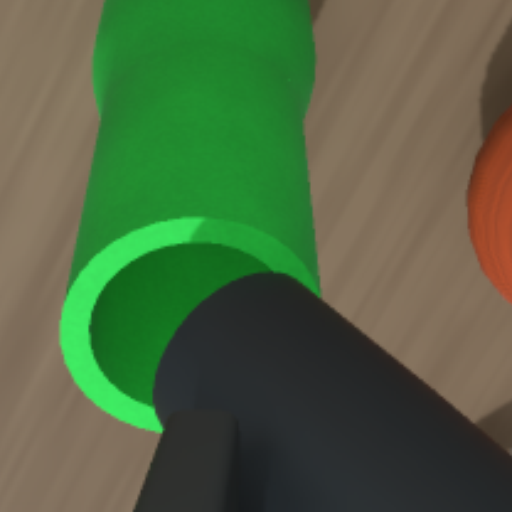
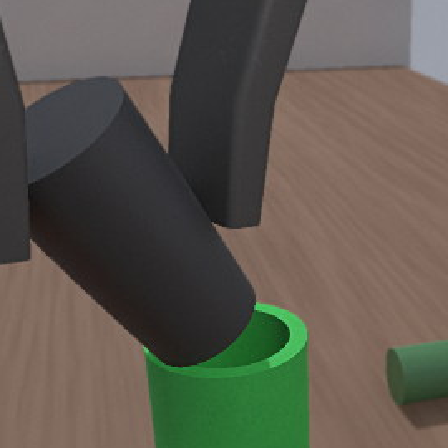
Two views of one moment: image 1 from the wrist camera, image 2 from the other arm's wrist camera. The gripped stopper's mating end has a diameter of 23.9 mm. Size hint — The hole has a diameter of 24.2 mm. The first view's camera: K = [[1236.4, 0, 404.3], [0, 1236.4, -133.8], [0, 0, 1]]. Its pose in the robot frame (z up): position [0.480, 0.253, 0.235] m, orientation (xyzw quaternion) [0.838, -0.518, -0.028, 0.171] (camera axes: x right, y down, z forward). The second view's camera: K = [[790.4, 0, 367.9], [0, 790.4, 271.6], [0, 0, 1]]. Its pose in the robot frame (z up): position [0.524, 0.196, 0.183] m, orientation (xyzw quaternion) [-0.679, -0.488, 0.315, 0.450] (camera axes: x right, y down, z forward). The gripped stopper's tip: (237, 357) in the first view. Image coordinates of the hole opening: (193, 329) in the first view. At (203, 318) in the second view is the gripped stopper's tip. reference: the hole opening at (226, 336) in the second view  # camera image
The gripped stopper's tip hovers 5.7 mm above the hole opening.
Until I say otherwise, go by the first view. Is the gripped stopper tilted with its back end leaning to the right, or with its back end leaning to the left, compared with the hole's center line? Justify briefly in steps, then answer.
Leading end at (237, 357)
20 mm back along its center line: (339, 467)
If it were straight, that would be at (238, 495)
The difference has a component of 102.4 px to the right
At about 9.91 px/mm, that's 102.4 / 9.91 = 10.3 mm
Its back end leans asin(10.3 / 20) = 31° that way, so its leading end points to the left
So: Right
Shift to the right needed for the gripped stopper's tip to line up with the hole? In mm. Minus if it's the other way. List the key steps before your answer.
Leading end at (237, 357), hole at (193, 329)
Gap along the axis ≈ 5.7 mm
Pushed straight in, it lands at (237, 324)
Its miss has a component of 43.8 px to the right
Scale that way ≈ 8.51 px/mm
Offset = 43.8 / 8.51 = 5.1 mm
So: -5.1
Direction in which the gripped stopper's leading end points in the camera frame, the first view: [-0.62, -0.28, 0.73]
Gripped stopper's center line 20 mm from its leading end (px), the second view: (142, 245)
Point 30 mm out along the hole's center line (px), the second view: (216, 185)
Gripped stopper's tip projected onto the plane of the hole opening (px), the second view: (205, 345)
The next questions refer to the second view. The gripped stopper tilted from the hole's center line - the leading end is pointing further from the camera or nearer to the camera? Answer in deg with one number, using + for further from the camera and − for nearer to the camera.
18
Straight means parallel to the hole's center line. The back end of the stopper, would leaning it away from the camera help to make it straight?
Yes
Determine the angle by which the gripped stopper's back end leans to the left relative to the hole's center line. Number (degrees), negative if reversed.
26
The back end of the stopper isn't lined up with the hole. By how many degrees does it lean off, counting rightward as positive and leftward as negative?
-26°
